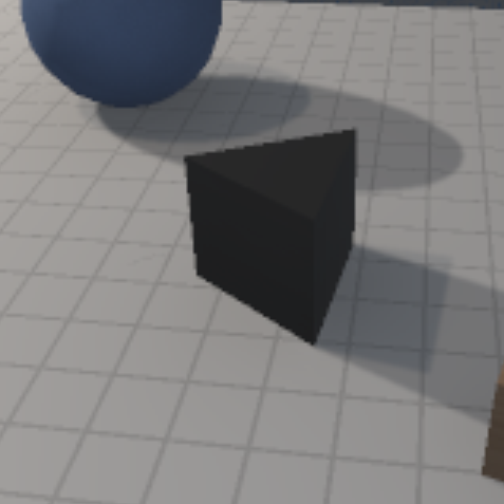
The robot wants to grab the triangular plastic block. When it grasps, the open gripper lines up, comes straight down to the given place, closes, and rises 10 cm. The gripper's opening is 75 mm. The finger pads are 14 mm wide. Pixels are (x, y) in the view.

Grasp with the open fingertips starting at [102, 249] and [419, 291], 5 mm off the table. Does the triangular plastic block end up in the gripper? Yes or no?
Yes
